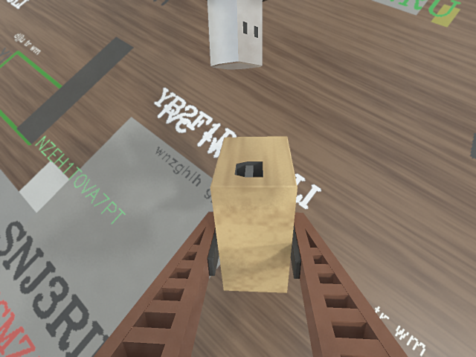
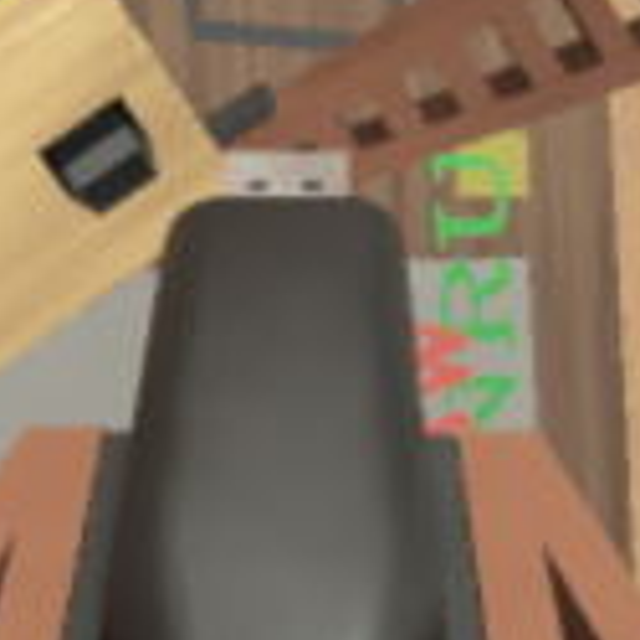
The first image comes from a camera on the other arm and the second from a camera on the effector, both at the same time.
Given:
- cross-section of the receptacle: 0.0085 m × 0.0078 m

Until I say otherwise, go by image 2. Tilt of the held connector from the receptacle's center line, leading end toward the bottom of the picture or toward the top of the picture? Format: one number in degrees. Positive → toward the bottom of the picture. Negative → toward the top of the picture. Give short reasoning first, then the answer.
Leading end at (286, 201)
30 mm back along its center line: (279, 440)
If it were straight, that would be at (428, 350)
The difference has a component of 92.3 px toward the bottom of the picture
At about 18.3 px/mm, that's 92.3 / 18.3 = 5.0 mm
Its tail end leans asin(5.0 / 30) = 10° that way, so its leading end points toward the top of the picture
So: -10
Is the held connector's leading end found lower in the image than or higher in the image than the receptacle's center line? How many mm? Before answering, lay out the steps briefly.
Leading end at (286, 201), receptacle at (103, 160)
Gap along the axis ≈ 28.4 mm
Pushed straight in, it lands at (203, 114)
Its miss has a component of 42.4 px toward the top of the picture
Scale that way ≈ 11.92 px/mm
Offset = 42.4 / 11.92 = 3.6 mm
So: Higher, 3.6 mm
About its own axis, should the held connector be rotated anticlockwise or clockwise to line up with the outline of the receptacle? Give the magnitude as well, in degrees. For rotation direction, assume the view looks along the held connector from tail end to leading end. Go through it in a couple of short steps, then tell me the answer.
Across its leading end, its midline runs from (227, 201) to (346, 201)
Matched to the receptacle, that would run from (236, 229) to (338, 173)
So it's rolled about 31° clockwise
So: Anticlockwise, 31 degrees
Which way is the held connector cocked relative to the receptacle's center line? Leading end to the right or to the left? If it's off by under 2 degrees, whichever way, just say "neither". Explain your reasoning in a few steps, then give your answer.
Leading end at (286, 201)
30 mm back along its center line: (279, 440)
If it were straight, that would be at (428, 350)
The difference has a component of 138.4 px to the left
At about 18.76 px/mm, that's 138.4 / 18.76 = 7.4 mm
Its tail end leans asin(7.4 / 30) = 14° that way, so its leading end points to the right
So: Right
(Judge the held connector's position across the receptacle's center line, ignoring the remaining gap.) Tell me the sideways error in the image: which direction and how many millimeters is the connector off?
Right, 8.3 mm
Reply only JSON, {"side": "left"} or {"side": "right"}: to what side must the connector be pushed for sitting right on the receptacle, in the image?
{"side": "left"}
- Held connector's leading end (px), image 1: (235, 66)
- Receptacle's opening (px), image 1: (249, 169)
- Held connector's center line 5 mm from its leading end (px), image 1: (234, 37)
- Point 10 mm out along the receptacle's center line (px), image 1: (248, 136)
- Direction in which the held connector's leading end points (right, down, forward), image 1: [0.03, 0.96, 0.28]
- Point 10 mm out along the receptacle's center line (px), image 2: (122, 190)
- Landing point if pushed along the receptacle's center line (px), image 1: (241, 187)
